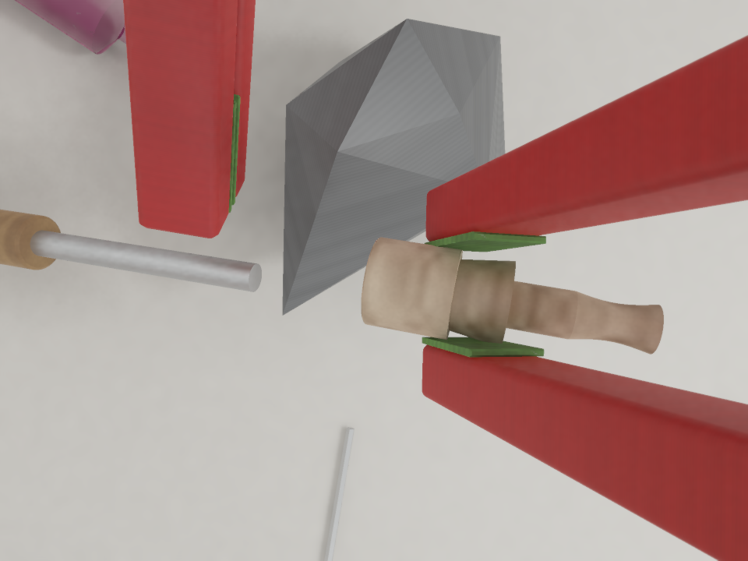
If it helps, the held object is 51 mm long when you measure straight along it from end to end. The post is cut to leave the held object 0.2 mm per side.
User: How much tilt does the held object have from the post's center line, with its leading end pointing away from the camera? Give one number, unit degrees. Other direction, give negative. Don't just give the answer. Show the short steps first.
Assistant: If it were straight, the held object would be seen about 77° from end-on
It's seen about 78° from end-on
Its tail end leans 78 - 77 = 1° away from the camera, so its leading end points toward the camera
So: -1
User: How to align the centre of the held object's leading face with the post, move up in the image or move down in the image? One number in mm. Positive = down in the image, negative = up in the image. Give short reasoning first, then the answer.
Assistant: Leading end at [372, 280], post at [255, 277]
Gap along the axis ≈ 23.7 mm
Pushed straight on, it lands at [260, 263]
Its miss has a component of 15.1 px up in the image
Scale that way ≈ 4.94 px/mm
Offset = 15.1 / 4.94 = 3.1 mm
So: 3.1
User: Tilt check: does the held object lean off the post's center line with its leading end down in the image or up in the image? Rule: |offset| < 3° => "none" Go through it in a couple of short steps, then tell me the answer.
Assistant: Leading end at [372, 280]
50 mm back along its center line: [648, 328]
If it were straight, that would be at [651, 323]
The difference has a component of 4.9 px down in the image
At about 5.74 px/mm, that's 4.9 / 5.74 = 0.9 mm
Its tail end leans asin(0.9 / 50) = 1° that way, so its leading end points up in the image
So: none
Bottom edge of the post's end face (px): [253, 292]
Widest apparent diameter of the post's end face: 29 px
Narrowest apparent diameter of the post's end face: 13 px
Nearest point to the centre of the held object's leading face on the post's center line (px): [368, 296]
